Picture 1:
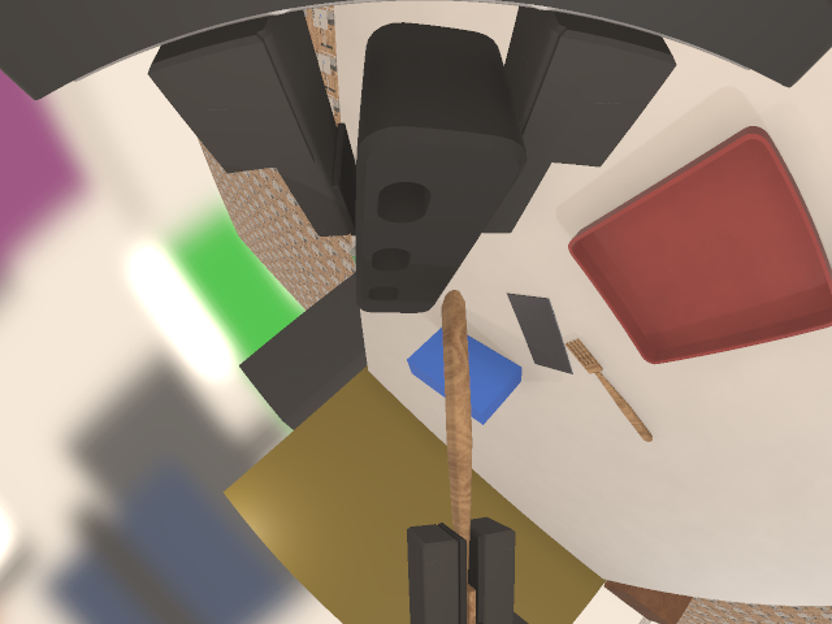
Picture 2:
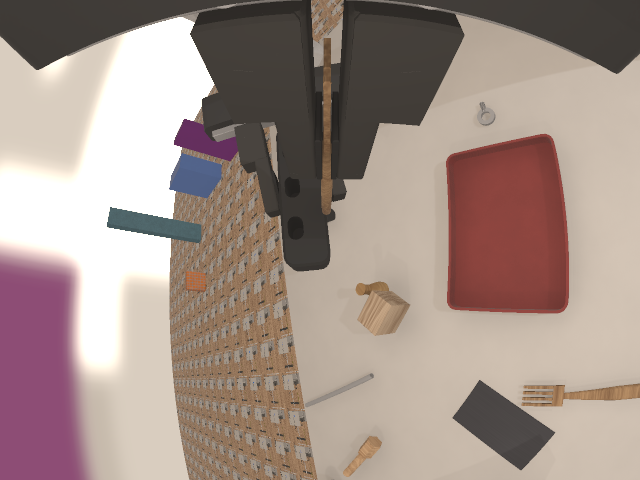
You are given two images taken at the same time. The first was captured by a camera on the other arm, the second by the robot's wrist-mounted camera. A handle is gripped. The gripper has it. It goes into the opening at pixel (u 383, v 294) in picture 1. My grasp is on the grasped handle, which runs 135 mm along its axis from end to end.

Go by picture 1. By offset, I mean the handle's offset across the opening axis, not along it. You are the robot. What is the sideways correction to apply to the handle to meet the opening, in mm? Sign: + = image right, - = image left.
-24 mm

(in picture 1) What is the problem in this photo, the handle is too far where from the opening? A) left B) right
B

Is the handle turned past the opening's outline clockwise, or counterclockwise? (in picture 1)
clockwise

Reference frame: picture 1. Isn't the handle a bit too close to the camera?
Yes
